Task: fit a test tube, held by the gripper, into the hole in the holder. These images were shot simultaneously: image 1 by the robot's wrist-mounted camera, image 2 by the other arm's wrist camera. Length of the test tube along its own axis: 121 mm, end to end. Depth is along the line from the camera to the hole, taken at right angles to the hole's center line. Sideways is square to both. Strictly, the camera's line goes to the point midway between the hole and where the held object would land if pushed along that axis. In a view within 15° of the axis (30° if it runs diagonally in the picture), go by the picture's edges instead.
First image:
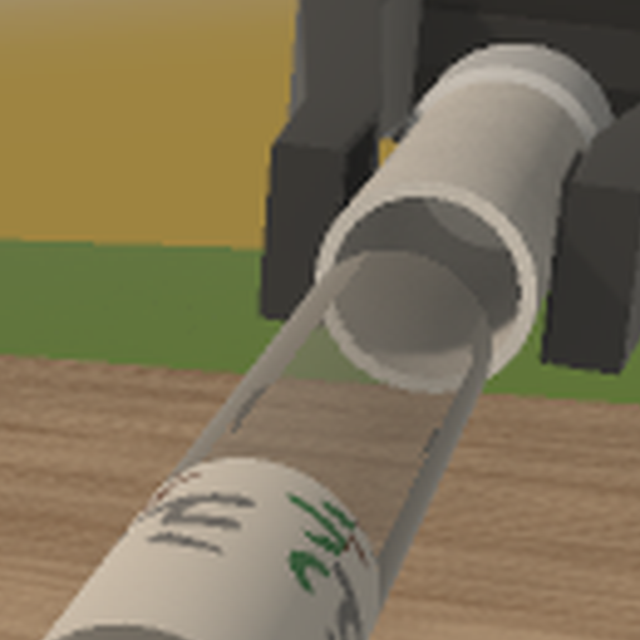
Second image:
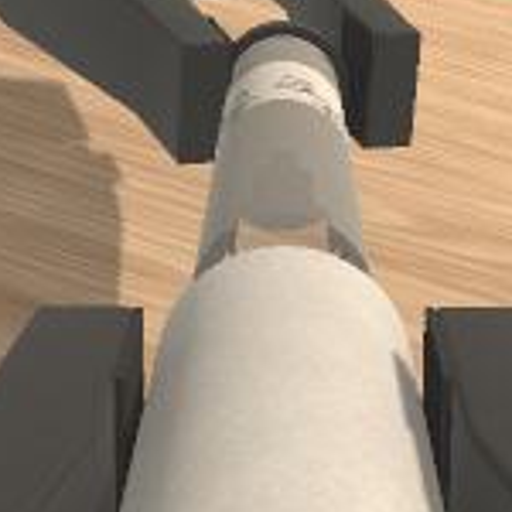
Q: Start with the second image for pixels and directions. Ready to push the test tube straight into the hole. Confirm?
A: Yes. It's lined up and straight, so slide it straight in.
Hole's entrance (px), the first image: (424, 288)
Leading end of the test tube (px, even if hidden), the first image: (395, 340)
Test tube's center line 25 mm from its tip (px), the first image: (345, 423)
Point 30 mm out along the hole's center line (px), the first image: (371, 375)
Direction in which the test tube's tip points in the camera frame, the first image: [0.32, -0.28, 0.90]
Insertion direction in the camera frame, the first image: [0.32, -0.28, 0.90]
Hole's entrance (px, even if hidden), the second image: (283, 367)
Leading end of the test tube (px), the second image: (282, 304)
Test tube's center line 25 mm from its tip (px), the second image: (282, 236)
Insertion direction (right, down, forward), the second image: [0.01, 0.20, -0.98]
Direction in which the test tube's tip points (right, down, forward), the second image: [0.02, 0.20, -0.98]
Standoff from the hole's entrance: 18.3 mm
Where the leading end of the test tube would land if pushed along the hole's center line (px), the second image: (281, 368)
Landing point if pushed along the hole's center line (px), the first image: (426, 289)
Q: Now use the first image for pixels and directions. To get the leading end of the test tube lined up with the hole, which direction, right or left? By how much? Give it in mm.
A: 0.3 mm left
